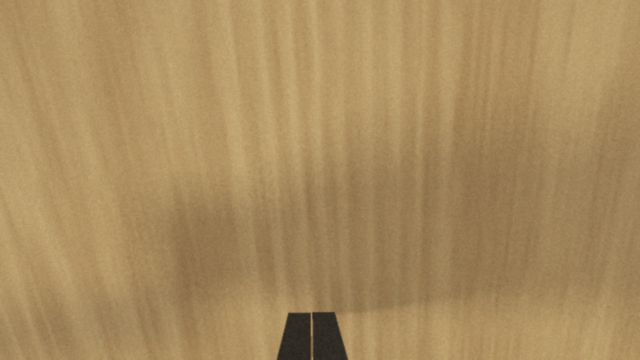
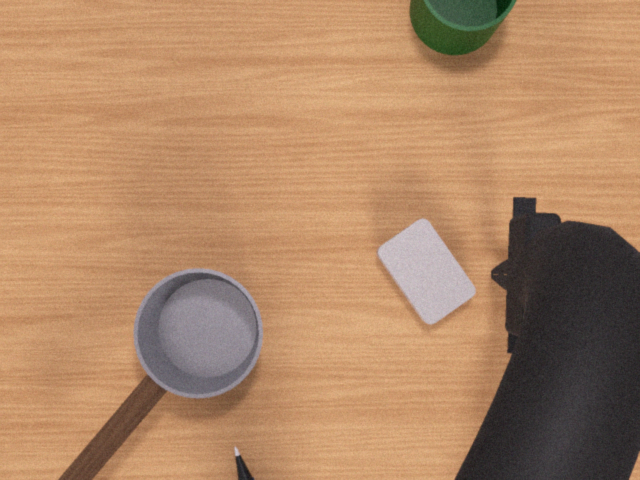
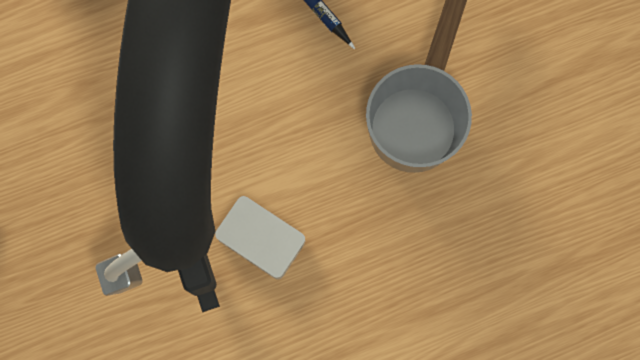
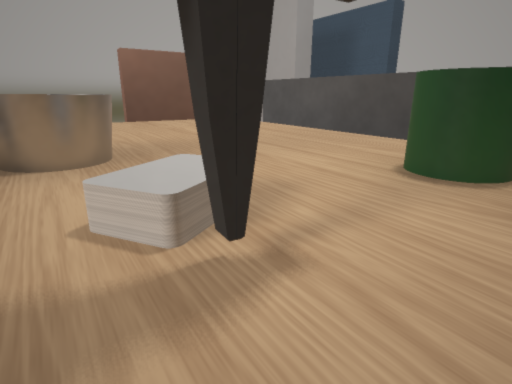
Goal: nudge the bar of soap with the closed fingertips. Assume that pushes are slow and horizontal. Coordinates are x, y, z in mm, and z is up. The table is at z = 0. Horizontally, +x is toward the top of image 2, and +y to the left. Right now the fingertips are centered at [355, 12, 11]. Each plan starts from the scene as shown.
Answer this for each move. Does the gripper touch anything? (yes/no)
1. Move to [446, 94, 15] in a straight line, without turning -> no
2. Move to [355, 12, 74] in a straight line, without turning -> no
